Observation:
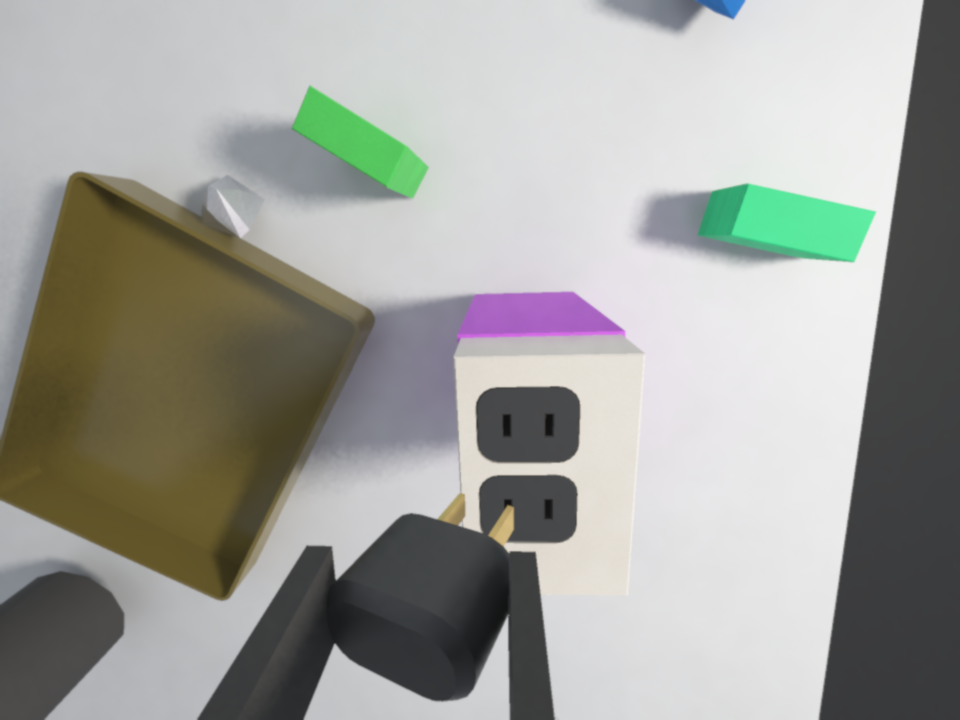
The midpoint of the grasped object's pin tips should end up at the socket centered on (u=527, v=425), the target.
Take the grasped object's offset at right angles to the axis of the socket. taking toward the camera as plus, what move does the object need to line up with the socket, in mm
+8.9 mm

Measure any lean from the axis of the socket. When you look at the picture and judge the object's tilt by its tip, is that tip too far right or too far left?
The tip is too far right.

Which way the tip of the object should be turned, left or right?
It should be turned to the left.

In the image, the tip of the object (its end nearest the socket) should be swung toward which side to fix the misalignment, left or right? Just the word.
left

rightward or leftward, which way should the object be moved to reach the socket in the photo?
rightward

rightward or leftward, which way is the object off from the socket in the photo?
leftward

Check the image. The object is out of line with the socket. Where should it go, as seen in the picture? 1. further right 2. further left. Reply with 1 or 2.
1
